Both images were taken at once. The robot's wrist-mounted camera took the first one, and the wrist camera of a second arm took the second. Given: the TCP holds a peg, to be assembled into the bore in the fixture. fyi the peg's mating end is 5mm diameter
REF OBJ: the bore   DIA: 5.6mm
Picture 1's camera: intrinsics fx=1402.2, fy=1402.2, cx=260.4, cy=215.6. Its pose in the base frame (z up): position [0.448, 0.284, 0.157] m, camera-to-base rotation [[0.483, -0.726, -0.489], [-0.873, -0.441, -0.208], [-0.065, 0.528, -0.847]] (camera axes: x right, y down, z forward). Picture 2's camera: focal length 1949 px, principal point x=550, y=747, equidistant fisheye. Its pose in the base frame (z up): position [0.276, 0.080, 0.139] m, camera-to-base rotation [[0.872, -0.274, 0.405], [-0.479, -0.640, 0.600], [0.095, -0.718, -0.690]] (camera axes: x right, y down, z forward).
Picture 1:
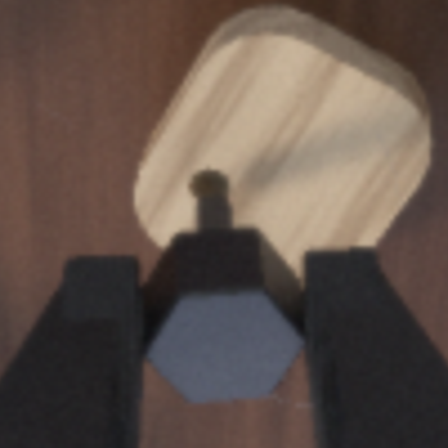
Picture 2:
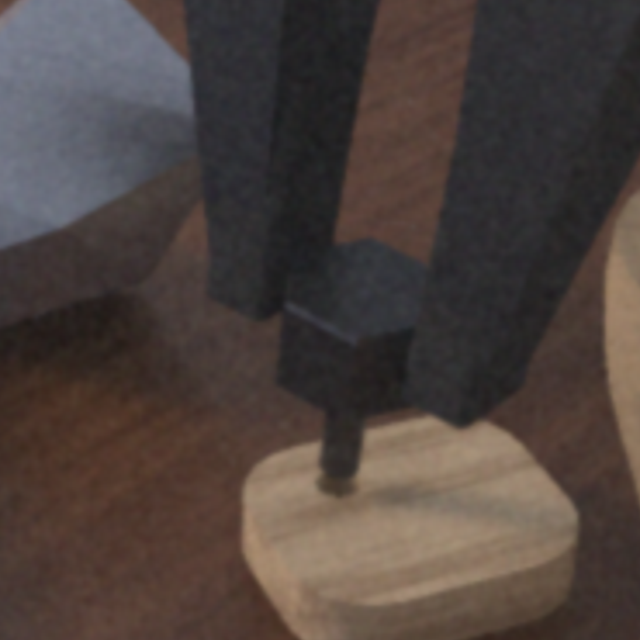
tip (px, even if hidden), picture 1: x=213, y=206
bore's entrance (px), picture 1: x=210, y=187
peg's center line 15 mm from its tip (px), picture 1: x=219, y=278
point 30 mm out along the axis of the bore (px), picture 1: x=184, y=321
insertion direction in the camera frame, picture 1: [0.07, -0.53, 0.85]
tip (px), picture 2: x=338, y=468
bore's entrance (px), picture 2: x=338, y=483
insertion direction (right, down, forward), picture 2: [-0.09, 0.72, 0.69]
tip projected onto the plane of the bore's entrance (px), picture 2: x=337, y=489
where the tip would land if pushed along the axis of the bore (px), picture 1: x=215, y=194
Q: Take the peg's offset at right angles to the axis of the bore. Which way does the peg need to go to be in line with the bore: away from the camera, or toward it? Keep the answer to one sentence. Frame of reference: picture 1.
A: It needs to go toward the camera.
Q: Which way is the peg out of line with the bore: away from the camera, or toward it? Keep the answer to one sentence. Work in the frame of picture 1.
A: It is out of line away from the camera.
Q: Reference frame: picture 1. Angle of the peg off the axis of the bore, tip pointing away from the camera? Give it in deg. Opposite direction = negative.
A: -2.5
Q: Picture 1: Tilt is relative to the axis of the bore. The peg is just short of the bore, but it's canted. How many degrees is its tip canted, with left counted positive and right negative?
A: +8.8°
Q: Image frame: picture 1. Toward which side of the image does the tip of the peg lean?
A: Left
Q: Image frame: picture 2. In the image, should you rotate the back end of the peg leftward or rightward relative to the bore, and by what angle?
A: Leftward, 4.3°
